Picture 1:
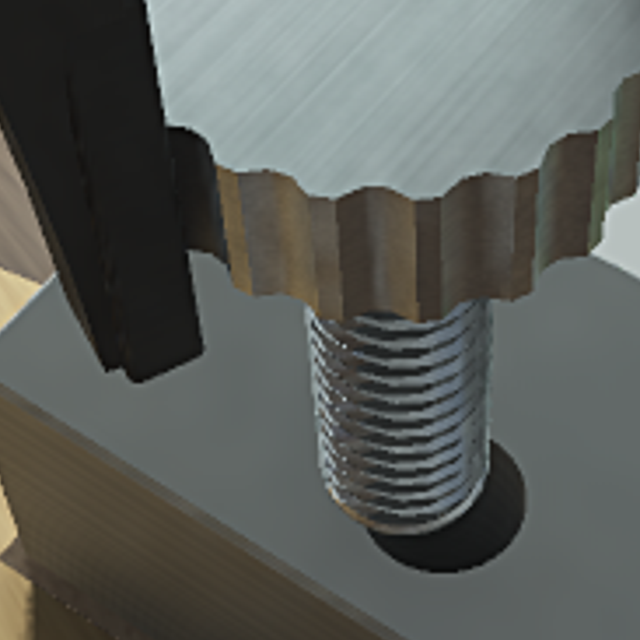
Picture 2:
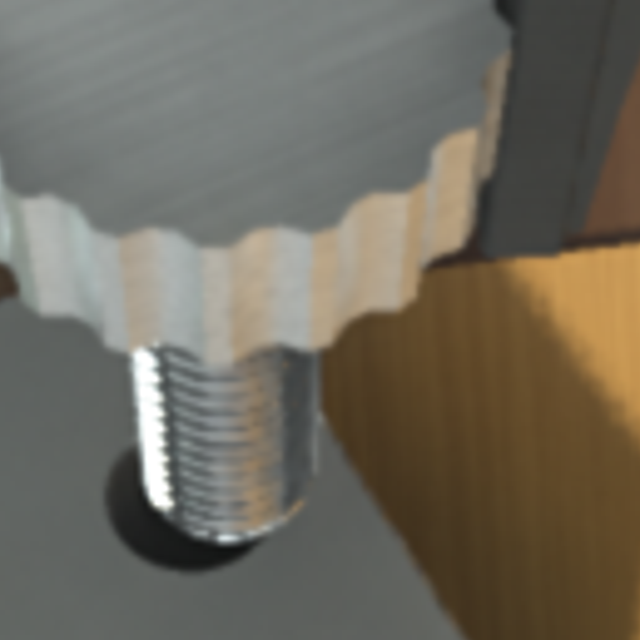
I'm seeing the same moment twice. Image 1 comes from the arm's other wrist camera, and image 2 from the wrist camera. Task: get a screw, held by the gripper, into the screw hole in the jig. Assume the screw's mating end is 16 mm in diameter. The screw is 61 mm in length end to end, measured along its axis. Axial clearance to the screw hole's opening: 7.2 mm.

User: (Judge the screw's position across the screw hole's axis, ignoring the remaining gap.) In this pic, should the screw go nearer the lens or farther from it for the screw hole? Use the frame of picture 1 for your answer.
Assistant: Farther

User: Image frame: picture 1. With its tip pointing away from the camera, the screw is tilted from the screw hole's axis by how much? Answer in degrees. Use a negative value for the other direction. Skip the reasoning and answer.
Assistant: -1

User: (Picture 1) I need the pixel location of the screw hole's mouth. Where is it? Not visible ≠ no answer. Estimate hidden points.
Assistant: (443, 497)

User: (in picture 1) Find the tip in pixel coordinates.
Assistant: (404, 465)

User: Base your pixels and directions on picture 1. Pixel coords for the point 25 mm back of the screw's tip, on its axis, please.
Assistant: (398, 305)

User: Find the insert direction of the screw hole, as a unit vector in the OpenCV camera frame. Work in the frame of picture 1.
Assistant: [0.01, 0.62, 0.78]

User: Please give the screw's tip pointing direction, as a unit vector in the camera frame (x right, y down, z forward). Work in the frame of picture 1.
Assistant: [0.01, 0.64, 0.77]

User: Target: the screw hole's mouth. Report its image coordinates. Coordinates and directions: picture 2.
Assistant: (192, 493)

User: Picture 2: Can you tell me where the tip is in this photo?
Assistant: (229, 464)

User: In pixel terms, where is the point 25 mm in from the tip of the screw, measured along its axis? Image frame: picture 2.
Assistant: (224, 312)

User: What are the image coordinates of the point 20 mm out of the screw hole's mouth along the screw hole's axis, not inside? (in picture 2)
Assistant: (187, 377)

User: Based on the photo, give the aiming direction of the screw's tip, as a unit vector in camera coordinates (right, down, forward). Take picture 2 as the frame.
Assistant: [0.01, 0.59, 0.81]

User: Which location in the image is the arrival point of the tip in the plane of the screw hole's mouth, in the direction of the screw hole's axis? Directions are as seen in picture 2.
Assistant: (230, 503)

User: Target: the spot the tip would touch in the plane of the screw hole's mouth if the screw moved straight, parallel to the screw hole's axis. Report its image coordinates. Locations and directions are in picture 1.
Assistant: (405, 503)

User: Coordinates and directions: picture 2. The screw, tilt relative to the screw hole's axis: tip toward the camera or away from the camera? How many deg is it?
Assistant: Away, 1°
